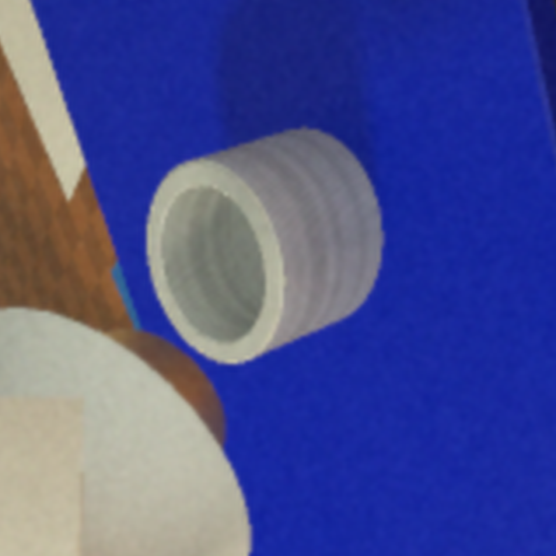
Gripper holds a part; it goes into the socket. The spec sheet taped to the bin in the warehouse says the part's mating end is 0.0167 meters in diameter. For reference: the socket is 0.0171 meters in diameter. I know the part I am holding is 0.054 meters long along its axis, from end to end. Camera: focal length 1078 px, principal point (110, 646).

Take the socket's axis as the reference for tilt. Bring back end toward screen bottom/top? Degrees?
Toward screen top, 18°

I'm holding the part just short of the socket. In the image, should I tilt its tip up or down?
Down

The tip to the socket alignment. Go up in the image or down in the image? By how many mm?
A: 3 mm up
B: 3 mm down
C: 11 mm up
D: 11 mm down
C

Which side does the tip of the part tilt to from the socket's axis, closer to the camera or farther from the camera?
Farther

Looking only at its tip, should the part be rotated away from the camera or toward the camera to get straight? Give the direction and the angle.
Toward the camera, 7°

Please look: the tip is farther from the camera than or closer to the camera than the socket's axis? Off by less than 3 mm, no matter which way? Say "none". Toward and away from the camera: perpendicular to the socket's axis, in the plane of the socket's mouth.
Closer

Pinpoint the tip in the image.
(155, 400)

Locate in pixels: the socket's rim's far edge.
(166, 287)

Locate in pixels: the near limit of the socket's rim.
(257, 244)

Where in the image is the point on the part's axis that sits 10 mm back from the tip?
(96, 464)

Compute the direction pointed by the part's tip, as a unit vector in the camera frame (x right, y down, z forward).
[0.56, -0.69, 0.46]

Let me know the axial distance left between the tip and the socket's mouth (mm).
22

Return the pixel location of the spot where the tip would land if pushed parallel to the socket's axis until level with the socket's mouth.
(309, 333)

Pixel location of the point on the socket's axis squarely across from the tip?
(56, 324)

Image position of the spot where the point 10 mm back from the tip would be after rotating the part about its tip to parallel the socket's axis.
(73, 436)

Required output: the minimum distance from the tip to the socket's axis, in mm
16
